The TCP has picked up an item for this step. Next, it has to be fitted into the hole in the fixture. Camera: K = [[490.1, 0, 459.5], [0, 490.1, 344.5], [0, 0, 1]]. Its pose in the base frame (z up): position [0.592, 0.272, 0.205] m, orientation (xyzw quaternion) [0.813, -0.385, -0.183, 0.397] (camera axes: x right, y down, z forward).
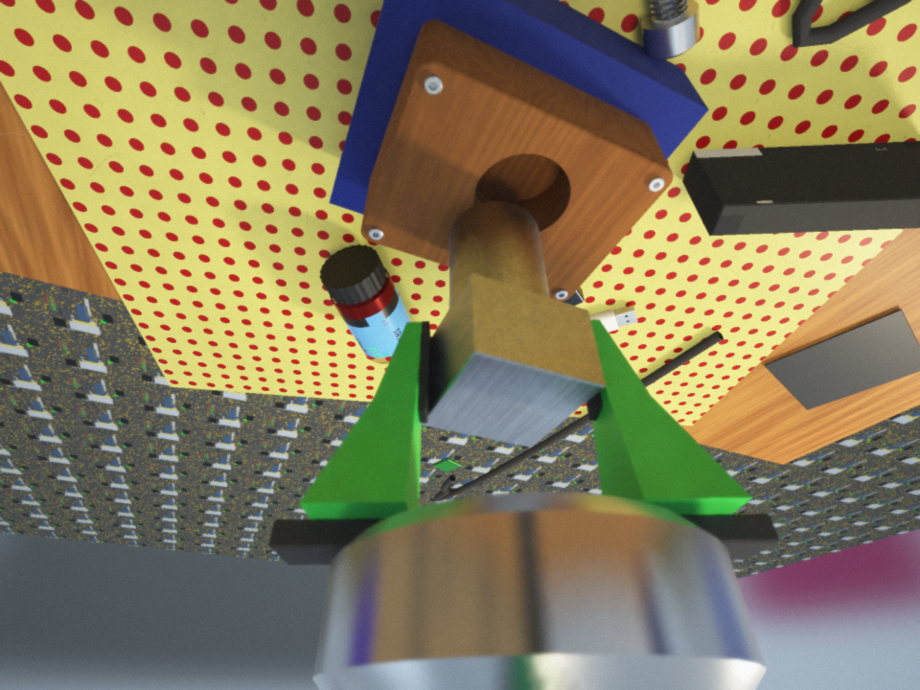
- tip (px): (494, 238)
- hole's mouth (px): (521, 198)
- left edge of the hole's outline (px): (474, 205)
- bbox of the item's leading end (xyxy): [449, 201, 538, 271]
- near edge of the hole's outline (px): (518, 154)
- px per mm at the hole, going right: 3.0
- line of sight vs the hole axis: 36 degrees
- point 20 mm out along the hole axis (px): (527, 236)
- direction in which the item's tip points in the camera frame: [-0.01, -0.79, 0.62]
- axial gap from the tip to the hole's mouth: 3.9 mm
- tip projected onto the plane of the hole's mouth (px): (493, 231)
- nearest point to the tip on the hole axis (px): (522, 205)
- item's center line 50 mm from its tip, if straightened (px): (502, 349)

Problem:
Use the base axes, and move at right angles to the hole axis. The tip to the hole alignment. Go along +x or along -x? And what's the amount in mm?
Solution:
+x, 16.5 mm

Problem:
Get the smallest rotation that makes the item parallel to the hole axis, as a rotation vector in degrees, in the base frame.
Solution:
[0, 0, 0]

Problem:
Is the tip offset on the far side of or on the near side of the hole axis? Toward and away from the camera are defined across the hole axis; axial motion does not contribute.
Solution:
far side

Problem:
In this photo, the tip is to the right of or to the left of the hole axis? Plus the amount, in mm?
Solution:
left, 11.1 mm

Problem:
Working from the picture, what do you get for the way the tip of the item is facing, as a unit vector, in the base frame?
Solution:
[0.00, 0.00, -1.00]
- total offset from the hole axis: 16.7 mm
